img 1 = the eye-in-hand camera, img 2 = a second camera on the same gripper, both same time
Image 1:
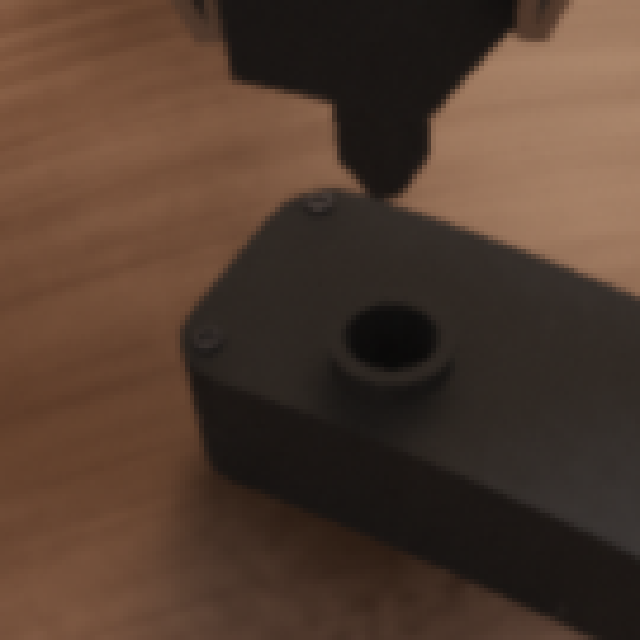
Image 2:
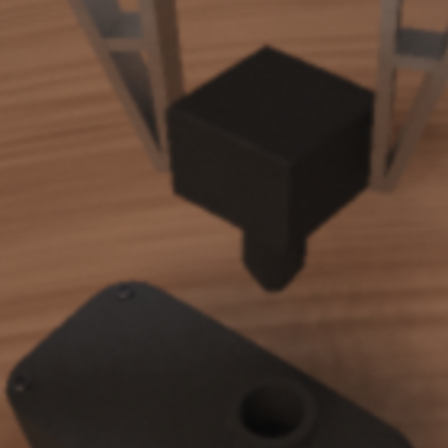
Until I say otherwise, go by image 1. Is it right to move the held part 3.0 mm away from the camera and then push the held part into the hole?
No. Swing the held part's back end 2.6 degrees right, pivoting on its bottom. Then make that move, and slide it straight in.
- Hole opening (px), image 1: [391, 336]
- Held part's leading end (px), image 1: [386, 188]
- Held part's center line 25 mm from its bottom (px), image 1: [374, 21]
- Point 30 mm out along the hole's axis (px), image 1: [392, 182]
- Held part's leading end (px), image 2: [273, 283]
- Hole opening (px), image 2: [271, 411]
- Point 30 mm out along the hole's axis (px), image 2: [265, 303]
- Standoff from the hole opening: 31.8 mm
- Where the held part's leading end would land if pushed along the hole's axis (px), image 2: [278, 399]
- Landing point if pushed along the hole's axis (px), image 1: [386, 353]

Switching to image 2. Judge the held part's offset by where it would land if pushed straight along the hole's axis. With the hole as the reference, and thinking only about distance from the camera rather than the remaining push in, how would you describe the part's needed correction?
Closer to the camera

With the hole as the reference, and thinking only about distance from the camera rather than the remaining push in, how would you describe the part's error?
Further from the camera than the target
